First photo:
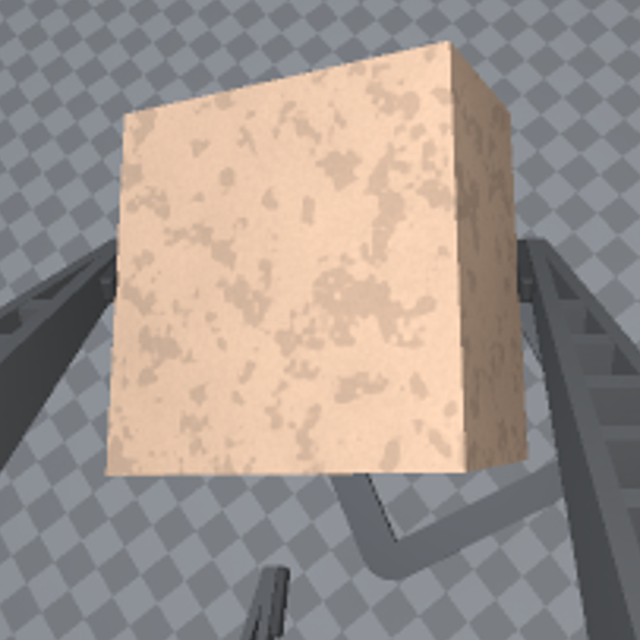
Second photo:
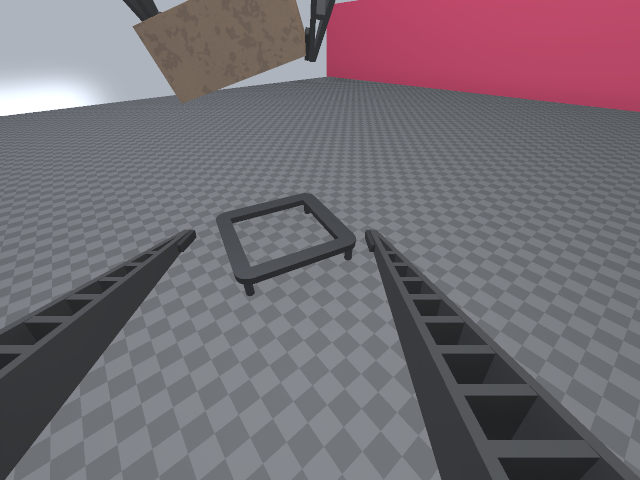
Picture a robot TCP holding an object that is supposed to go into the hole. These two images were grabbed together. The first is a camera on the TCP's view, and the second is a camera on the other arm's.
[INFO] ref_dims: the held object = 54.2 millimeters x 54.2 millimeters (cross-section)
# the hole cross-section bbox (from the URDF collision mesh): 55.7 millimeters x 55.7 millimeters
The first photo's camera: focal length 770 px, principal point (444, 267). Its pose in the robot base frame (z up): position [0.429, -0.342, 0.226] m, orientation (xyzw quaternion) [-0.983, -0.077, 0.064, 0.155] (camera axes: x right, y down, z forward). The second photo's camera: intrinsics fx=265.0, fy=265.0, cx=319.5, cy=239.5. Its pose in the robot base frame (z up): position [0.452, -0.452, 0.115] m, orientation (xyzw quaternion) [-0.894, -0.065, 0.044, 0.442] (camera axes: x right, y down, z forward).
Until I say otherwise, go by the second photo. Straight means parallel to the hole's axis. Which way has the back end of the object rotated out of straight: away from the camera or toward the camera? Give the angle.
Toward the camera, 4°
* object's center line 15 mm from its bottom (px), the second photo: (234, 26)
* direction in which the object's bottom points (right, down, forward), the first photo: [0.38, 0.17, 0.91]
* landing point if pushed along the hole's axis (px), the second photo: (274, 225)
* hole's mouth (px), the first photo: (445, 398)
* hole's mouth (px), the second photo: (281, 227)
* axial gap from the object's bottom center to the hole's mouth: 89.9 mm
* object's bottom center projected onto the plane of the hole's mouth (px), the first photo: (428, 386)

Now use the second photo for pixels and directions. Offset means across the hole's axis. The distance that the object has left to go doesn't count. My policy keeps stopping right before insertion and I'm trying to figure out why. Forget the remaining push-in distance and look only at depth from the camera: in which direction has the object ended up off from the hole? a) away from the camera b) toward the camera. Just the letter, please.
a
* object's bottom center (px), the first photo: (362, 294)
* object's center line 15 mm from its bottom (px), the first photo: (314, 280)
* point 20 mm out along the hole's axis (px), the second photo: (277, 201)

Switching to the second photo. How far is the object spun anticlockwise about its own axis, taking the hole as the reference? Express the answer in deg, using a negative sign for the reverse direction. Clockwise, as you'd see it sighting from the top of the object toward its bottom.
-25

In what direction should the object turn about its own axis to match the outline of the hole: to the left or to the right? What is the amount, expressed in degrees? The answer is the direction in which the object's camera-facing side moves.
25° right
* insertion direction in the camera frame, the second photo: [0.02, 0.80, 0.61]

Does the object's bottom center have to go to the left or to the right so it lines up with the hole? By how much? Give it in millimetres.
3.9 mm right

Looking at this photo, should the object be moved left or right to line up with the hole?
It should be moved right.
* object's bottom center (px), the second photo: (250, 65)

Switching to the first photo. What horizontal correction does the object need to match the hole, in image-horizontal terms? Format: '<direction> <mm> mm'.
right 4.7 mm

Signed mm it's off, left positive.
4.7 mm
